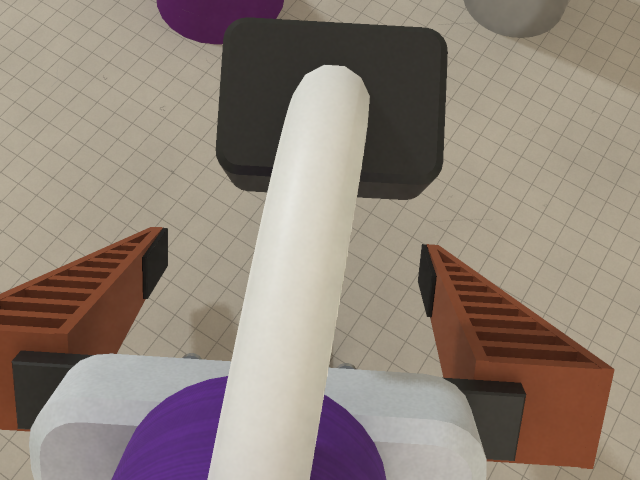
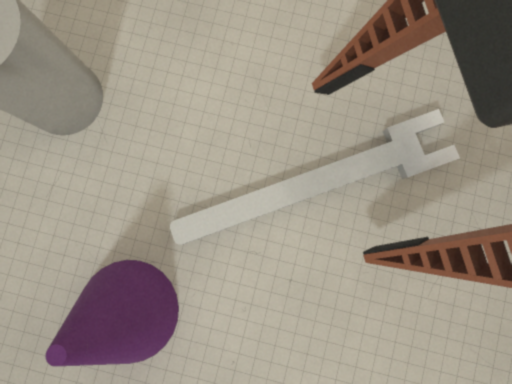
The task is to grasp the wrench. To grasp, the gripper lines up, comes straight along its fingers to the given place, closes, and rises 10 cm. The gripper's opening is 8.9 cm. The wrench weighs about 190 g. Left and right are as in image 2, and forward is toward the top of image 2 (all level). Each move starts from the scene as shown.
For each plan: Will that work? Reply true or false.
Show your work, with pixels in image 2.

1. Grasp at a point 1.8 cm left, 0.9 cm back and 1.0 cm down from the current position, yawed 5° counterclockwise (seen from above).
Open fingertips: (282, 117) and (338, 262)
Their height above the table: 1.3 cm
Way in: clear.
The fingers overlap it by 0.1 cm from their tips.
They meet a corner or a slope.
That's too steep for friction to hold.
Answer: false

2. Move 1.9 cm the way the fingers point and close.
Open fingertips: (296, 108) and (339, 254)
Their height above the table: 0.9 cm
Way in: clear.
The fingers overlap it by 0.6 cm from their tips.
Width at the pads: 1.4 cm
Once gripped, the pads press on it about 5° from head-on.
Weight: about 190 g
Center of mass: (324, 179)
The pads can hold that.
Answer: true

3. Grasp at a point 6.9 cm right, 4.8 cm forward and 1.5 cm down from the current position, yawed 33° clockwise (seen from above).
Open fingertips: (432, 164) and (469, 28)
Their height above the table: 0.8 cm
Way in: a finger hits the wrench at (435, 166).
Answer: false

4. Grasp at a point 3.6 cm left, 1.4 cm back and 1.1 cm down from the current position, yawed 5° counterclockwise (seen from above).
Open fingertips: (251, 125) and (305, 270)
Their height above the table: 1.2 cm
Way in: clear.
The fingers overlap it by 0.2 cm from their tips.
Width at the pads: 1.3 cm
Once gripped, the pads press on it head-on.
Weight: about 190 g
Center of mass: (324, 179)
The pads can hold that.
Answer: true

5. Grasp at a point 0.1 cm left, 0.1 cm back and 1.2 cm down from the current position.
Open fingertips: (316, 103) and (360, 249)
Their height above the table: 1.0 cm
Way in: clear.
The fingers overlap it by 0.4 cm from their tips.
Width at the pads: 1.4 cm
Once gripped, the pads press on it about 5° from head-on.
Weight: about 190 g
Center of mass: (324, 179)
The pads can hold that.
Answer: true
